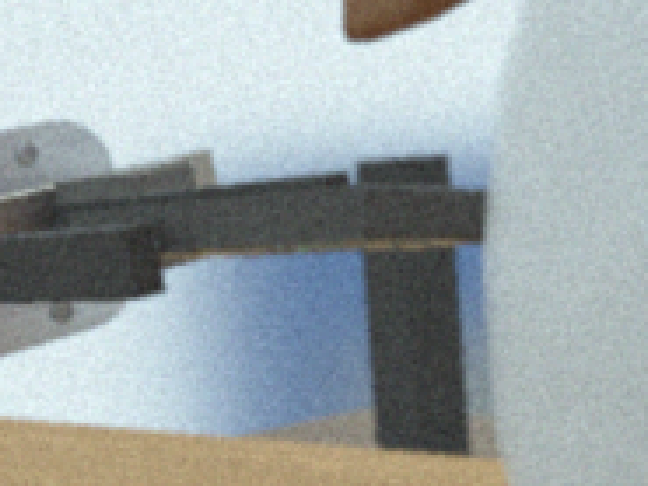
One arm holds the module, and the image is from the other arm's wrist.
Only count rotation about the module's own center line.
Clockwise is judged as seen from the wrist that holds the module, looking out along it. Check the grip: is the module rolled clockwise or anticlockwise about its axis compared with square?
anticlockwise
